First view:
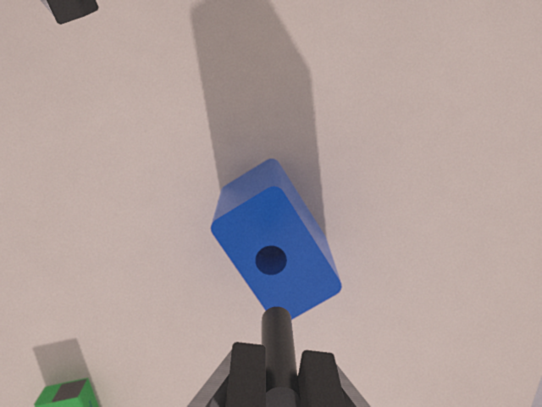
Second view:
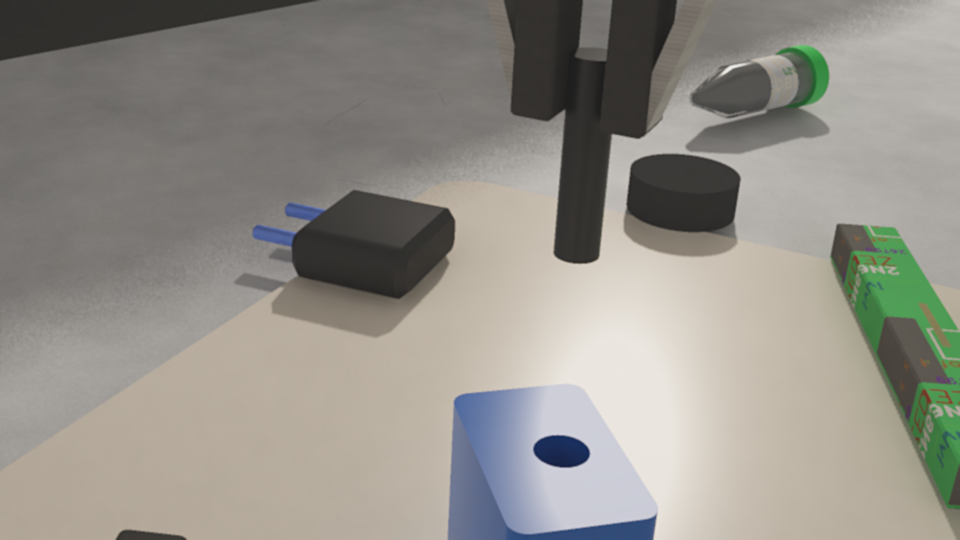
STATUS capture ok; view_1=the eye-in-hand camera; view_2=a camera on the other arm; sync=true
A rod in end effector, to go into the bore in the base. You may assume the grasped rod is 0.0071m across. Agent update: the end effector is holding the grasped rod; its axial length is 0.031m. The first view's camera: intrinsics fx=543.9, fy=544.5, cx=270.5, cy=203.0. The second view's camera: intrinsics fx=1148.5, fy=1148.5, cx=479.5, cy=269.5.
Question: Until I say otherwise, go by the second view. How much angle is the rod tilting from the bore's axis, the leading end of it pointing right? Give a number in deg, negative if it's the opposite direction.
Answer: 0
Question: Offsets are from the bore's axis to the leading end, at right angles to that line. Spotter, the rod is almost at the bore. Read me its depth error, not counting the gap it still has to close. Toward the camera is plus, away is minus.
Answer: -0.7 mm
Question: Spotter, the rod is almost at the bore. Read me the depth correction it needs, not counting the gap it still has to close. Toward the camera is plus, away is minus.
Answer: +0.7 mm
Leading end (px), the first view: [276, 320]
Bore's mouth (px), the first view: [271, 260]
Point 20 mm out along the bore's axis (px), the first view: [272, 289]
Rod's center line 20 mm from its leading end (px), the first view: [279, 368]
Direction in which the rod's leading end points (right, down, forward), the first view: [-0.02, -0.28, 0.96]
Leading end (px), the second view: [576, 254]
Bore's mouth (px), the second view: [561, 451]
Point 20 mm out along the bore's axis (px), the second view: [571, 345]
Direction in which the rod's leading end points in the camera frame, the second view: [-0.05, 0.90, 0.43]
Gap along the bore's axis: 35.6 mm
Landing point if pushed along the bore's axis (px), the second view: [558, 448]
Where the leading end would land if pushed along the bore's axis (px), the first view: [273, 262]
